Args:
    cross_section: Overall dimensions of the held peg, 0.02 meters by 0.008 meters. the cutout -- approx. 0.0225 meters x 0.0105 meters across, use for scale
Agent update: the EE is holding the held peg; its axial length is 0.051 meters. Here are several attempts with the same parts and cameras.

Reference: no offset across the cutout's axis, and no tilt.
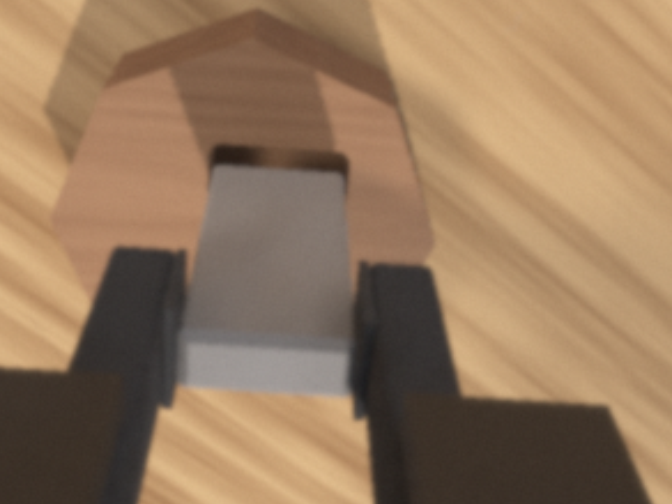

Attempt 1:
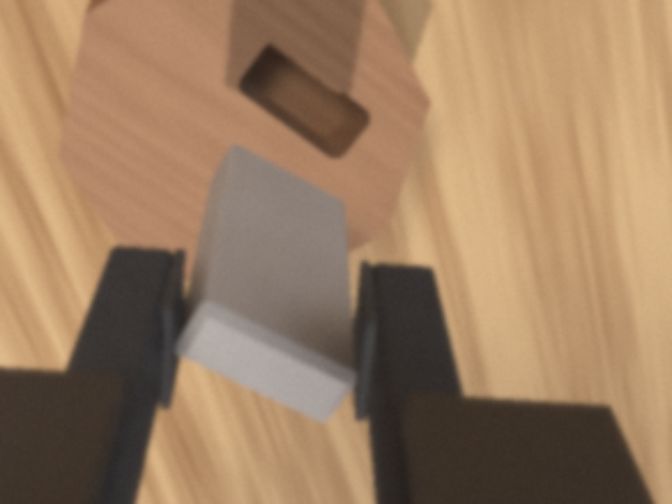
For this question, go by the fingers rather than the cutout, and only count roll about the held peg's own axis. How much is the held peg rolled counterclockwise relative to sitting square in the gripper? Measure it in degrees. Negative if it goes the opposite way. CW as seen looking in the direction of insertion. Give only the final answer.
-26
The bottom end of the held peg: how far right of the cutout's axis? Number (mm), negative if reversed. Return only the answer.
-9
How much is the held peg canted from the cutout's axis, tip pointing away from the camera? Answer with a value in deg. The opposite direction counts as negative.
0
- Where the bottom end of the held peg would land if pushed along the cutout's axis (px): (268,154)
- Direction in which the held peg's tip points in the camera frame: [0.02, -0.49, 0.87]

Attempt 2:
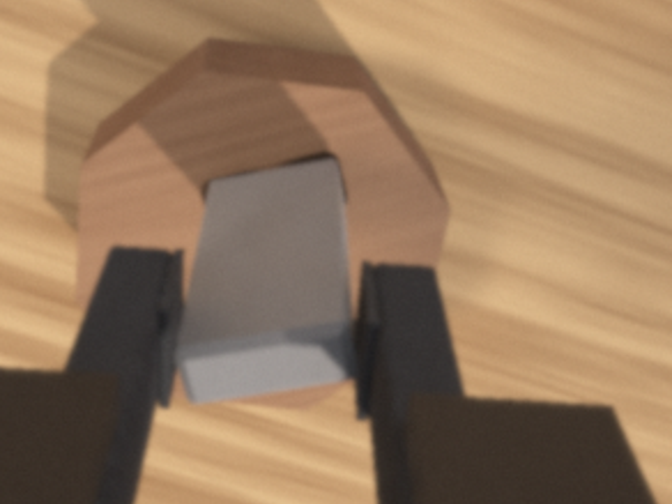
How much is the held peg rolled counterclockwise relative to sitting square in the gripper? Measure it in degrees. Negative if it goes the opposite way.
+15
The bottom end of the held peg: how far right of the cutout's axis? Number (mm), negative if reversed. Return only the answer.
+1
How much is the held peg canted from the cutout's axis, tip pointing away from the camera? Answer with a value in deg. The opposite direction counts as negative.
0
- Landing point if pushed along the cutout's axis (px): (277,184)
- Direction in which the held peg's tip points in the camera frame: [0.02, -0.49, 0.87]

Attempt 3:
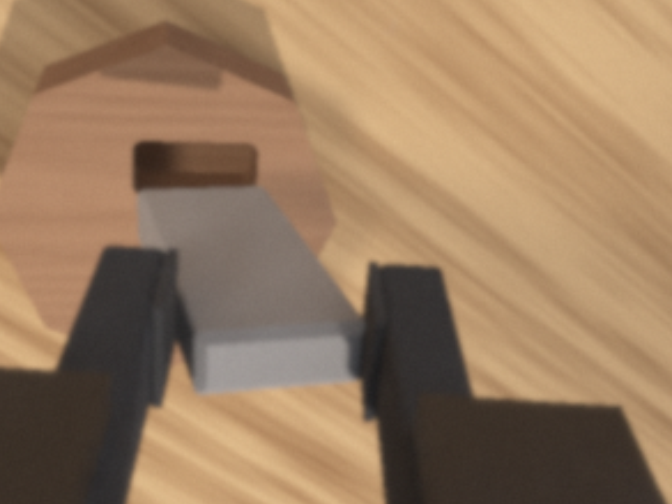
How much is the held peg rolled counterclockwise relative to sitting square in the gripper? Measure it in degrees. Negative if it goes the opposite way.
+1
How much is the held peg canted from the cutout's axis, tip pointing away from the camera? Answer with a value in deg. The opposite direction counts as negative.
+2
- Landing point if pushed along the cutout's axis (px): (195,155)
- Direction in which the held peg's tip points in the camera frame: [-0.26, -0.41, 0.87]

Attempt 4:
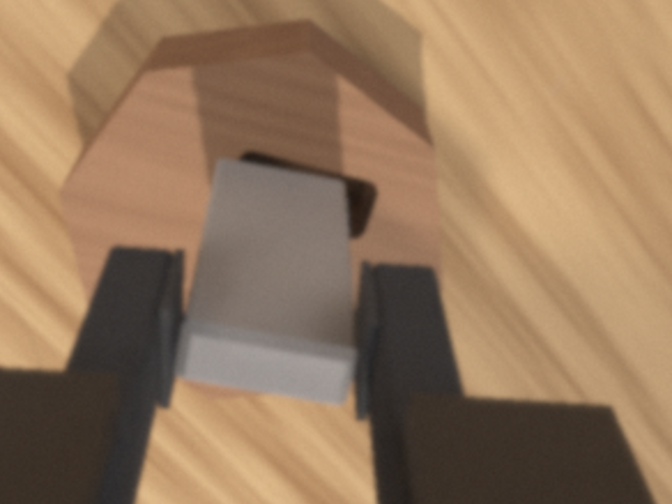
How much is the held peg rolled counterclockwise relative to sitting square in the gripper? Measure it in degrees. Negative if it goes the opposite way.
-8
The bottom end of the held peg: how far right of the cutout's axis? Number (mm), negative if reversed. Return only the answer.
-4
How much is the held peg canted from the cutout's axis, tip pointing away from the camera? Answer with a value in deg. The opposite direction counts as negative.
0
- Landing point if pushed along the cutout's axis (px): (277,189)
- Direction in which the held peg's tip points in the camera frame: [0.02, -0.49, 0.87]

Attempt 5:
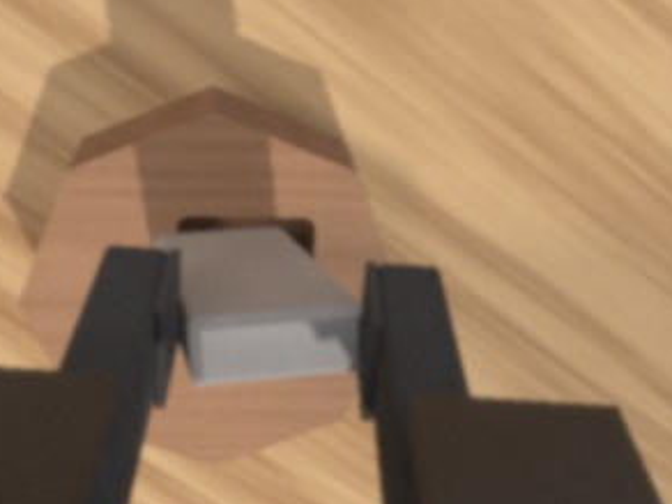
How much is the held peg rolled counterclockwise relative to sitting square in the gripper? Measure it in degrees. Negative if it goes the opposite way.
+6
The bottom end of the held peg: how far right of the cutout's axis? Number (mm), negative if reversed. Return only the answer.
-4
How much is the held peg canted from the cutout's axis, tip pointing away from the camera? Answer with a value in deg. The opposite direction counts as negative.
+9
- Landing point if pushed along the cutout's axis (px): (219,246)
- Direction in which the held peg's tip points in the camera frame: [-0.19, -0.25, 0.95]

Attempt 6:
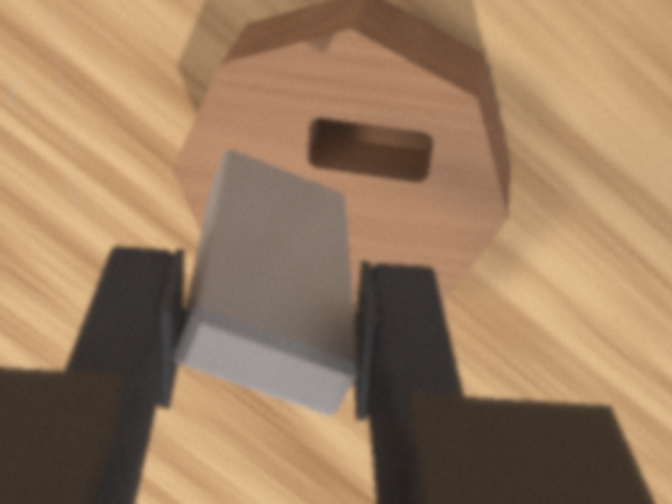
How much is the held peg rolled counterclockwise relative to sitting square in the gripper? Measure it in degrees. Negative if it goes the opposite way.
-19
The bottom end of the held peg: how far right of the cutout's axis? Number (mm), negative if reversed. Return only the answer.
-12
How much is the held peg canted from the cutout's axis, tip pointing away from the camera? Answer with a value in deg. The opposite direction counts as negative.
+10
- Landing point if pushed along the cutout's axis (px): (311,111)
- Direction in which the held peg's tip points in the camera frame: [0.02, -0.49, 0.87]
